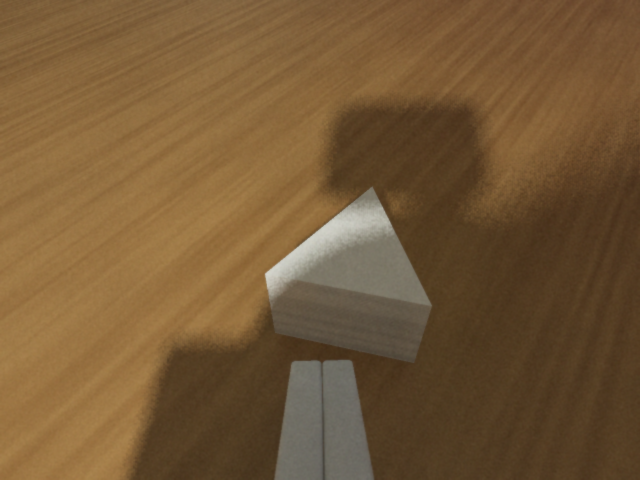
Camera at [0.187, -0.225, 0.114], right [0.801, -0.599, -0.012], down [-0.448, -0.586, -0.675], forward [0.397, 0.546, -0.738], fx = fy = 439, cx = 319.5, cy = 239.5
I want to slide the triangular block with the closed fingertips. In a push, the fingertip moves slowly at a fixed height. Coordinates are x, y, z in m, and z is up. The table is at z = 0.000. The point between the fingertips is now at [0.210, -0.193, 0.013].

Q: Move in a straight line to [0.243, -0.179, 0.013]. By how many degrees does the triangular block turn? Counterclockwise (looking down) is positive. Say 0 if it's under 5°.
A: 27

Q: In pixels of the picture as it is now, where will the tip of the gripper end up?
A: [386, 298]

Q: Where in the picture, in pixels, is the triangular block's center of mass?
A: [353, 282]

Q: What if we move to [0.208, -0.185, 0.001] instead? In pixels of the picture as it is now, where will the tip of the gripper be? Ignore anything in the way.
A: [298, 407]

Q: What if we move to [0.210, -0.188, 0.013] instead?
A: [310, 391]
